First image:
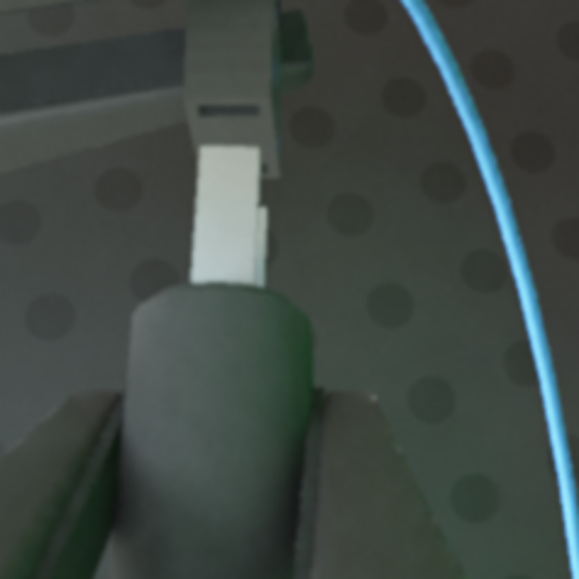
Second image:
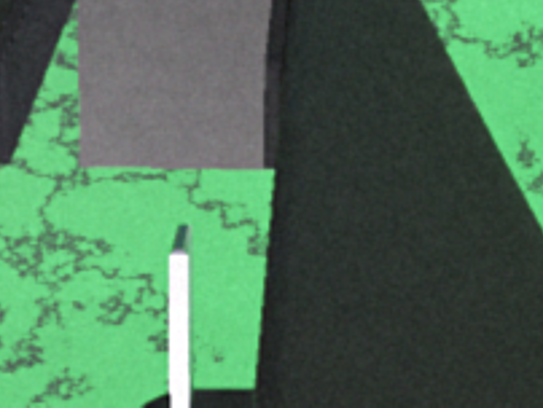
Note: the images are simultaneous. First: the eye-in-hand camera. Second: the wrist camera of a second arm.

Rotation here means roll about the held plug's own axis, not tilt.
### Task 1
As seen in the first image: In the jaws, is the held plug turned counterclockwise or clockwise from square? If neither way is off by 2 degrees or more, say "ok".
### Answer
ok
